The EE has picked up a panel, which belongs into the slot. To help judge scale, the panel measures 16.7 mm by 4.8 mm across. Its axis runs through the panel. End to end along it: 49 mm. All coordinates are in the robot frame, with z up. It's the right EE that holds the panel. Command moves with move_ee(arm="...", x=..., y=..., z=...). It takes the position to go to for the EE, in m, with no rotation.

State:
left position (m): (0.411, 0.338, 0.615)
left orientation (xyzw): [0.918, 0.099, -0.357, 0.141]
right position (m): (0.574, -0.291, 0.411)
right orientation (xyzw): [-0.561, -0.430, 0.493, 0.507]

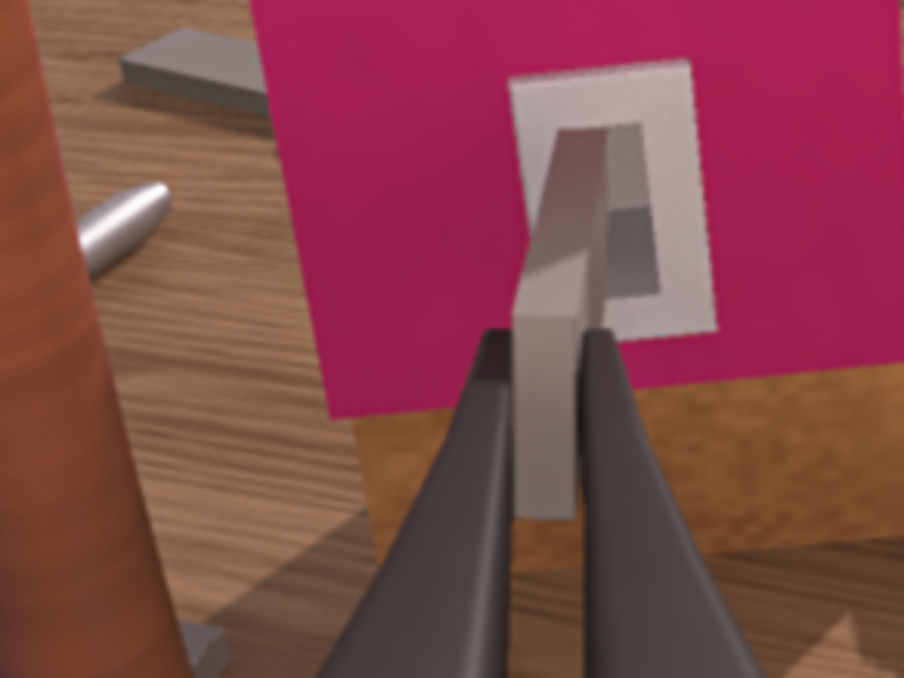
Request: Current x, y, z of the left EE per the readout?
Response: (0.411, 0.338, 0.615)

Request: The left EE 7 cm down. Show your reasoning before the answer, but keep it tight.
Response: Now at (0.411, 0.338, 0.615)
Move by (0.000, 0.000, -0.070)
x: 0.411 + 0.000 = 0.411
y: 0.338 + 0.000 = 0.338
z: 0.615 - 0.070 = 0.545
Answer: move_ee(arm="left", x=0.411, y=0.338, z=0.545)
